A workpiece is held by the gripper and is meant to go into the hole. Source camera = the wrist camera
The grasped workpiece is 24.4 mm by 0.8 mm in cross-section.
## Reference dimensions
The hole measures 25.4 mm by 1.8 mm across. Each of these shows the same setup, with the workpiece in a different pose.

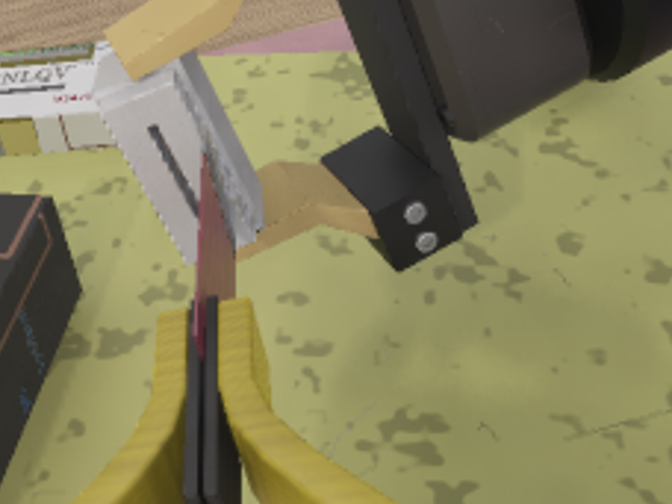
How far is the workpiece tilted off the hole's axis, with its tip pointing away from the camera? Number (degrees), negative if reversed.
-2
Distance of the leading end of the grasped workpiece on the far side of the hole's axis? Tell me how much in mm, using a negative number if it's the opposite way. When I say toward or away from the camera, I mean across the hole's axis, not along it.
-1
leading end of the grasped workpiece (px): [219, 178]
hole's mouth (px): [180, 180]
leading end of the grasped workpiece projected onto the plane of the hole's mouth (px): [219, 177]
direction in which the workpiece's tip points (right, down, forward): [0.01, -0.54, 0.84]

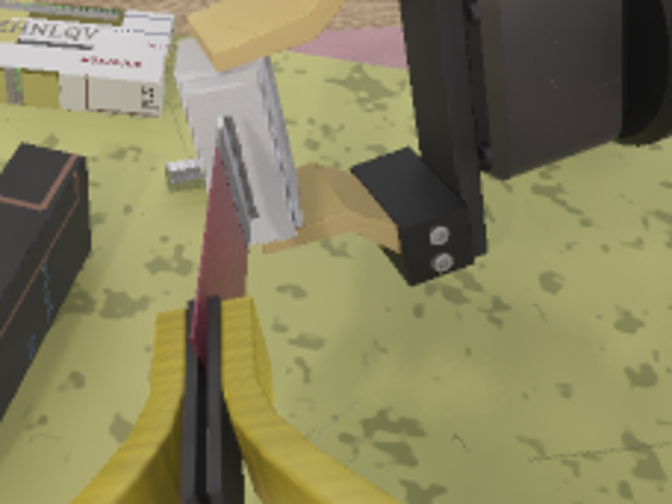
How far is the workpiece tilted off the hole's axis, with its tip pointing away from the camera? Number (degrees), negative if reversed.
-2
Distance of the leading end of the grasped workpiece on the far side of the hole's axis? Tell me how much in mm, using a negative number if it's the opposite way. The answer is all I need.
-7
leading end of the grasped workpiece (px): [235, 170]
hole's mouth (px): [241, 170]
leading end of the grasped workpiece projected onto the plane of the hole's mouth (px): [236, 140]
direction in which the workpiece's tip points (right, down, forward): [0.07, -0.57, 0.82]

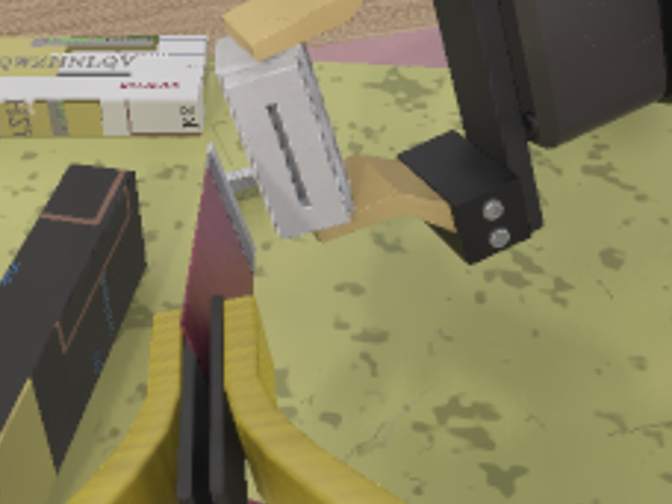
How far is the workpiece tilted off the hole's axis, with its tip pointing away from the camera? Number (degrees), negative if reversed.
+3
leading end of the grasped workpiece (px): [232, 197]
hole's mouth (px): [289, 158]
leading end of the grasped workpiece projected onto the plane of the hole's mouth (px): [233, 160]
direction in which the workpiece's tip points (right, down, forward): [0.07, -0.46, 0.89]

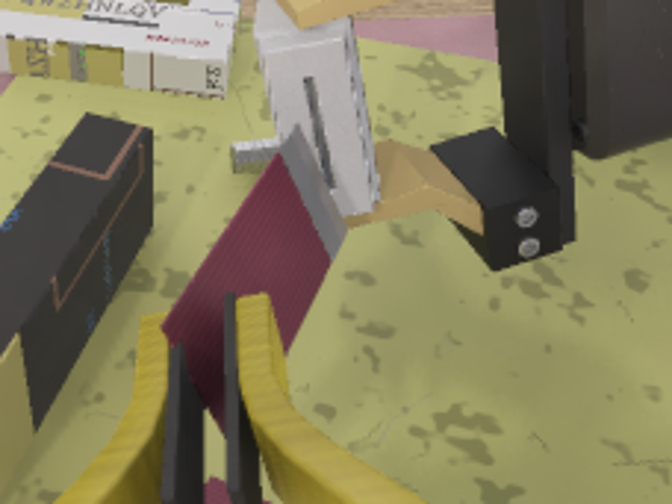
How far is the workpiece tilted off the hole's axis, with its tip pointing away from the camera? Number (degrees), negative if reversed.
-2
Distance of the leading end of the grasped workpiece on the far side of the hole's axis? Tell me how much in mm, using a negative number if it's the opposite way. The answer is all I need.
+4
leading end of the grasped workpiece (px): [322, 178]
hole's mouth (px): [320, 136]
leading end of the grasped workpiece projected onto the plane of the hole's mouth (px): [321, 152]
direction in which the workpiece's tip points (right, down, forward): [0.40, -0.53, 0.75]

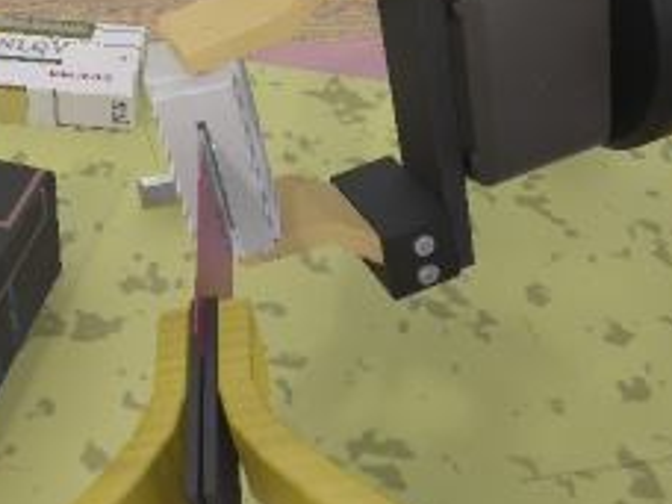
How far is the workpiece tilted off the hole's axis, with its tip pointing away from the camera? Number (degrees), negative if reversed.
0
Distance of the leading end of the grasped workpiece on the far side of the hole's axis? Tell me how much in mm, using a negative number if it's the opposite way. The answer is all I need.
0
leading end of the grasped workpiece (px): [216, 184]
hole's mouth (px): [216, 179]
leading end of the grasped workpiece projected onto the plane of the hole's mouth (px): [216, 179]
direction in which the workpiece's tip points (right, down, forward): [0.00, -0.51, 0.86]

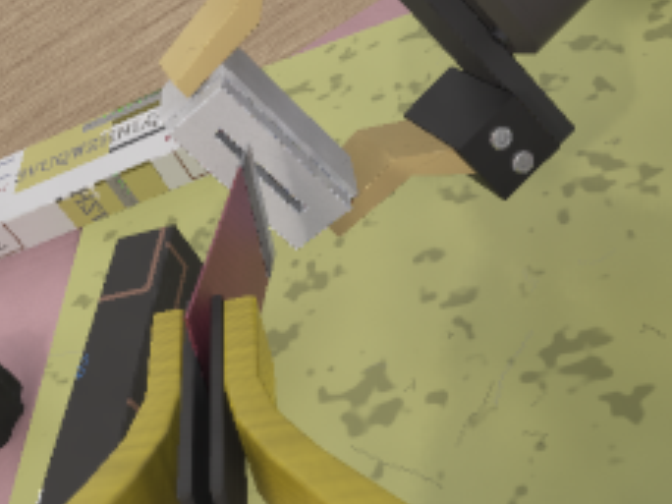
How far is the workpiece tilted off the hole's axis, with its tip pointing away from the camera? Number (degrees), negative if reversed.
+4
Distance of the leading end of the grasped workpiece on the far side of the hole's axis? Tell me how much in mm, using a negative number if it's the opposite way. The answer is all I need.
0
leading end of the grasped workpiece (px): [261, 199]
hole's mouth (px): [261, 173]
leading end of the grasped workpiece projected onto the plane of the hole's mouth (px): [259, 171]
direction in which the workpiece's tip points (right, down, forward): [0.18, -0.44, 0.88]

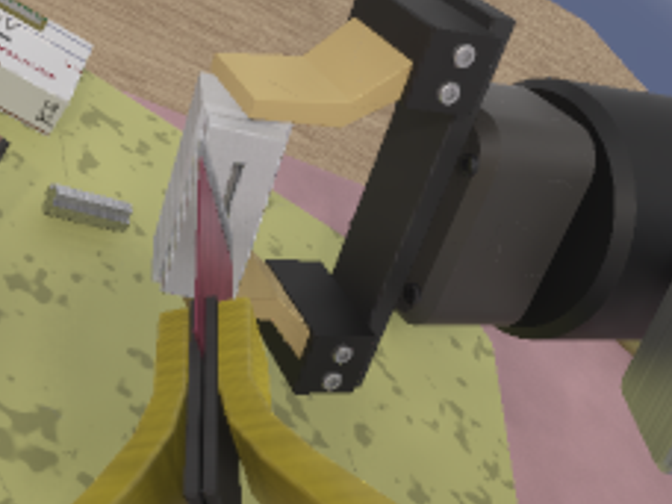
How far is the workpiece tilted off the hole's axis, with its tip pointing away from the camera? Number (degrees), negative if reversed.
-4
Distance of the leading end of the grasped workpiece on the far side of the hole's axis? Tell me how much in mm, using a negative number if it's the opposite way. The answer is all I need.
-9
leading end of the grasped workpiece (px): [216, 184]
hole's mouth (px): [221, 220]
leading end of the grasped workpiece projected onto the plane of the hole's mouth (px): [215, 181]
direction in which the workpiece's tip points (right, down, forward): [0.00, -0.51, 0.86]

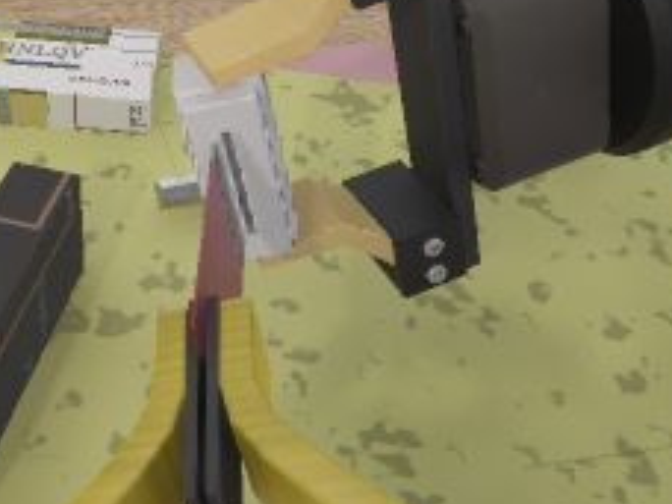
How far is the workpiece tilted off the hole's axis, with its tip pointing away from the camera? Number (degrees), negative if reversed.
+2
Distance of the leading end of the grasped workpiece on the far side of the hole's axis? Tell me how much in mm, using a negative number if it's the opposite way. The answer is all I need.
-7
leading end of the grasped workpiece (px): [229, 187]
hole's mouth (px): [239, 185]
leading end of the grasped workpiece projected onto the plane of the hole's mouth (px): [228, 158]
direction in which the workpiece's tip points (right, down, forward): [0.05, -0.50, 0.87]
